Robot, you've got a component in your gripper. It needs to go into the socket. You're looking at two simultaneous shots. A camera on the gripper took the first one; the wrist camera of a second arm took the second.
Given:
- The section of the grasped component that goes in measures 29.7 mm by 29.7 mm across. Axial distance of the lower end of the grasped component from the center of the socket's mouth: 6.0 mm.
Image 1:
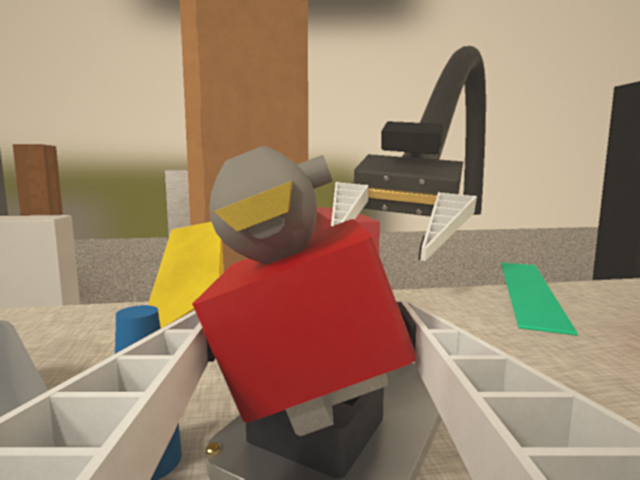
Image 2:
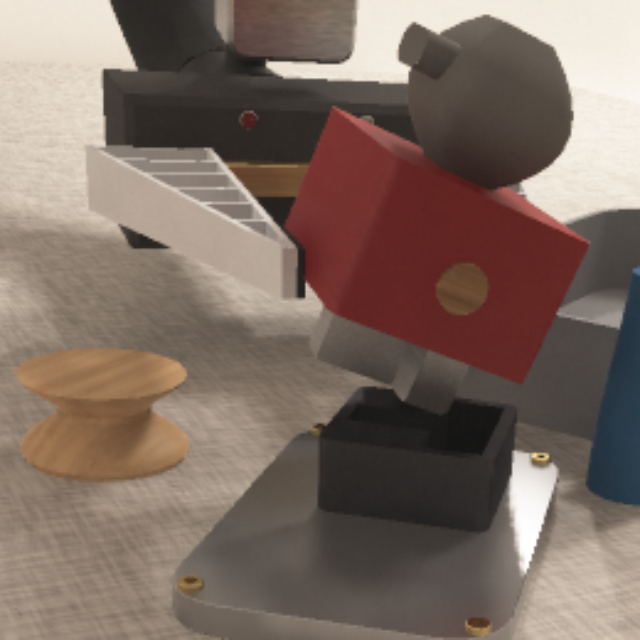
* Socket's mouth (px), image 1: [317, 385]
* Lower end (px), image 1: [343, 394]
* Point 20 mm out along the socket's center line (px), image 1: [317, 332]
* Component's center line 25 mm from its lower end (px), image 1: [314, 323]
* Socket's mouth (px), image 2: [422, 420]
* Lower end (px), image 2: [369, 373]
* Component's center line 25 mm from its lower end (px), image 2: [414, 273]
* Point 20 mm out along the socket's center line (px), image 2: [428, 333]
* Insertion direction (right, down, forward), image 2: [-0.08, 0.89, 0.45]
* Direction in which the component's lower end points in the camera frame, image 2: [-0.43, 0.85, 0.32]
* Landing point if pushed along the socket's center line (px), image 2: [368, 398]
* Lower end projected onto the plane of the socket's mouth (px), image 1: [343, 411]
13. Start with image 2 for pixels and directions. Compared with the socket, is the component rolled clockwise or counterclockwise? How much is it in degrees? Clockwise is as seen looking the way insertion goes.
30 degrees counterclockwise
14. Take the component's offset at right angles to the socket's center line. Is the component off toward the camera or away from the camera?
away from the camera
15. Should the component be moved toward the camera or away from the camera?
toward the camera
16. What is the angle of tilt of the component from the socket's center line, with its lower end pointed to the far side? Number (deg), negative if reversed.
-4
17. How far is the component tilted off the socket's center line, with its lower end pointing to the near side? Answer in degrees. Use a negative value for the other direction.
4
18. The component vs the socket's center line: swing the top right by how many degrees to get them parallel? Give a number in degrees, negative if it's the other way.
-21
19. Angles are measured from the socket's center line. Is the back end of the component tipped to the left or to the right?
right
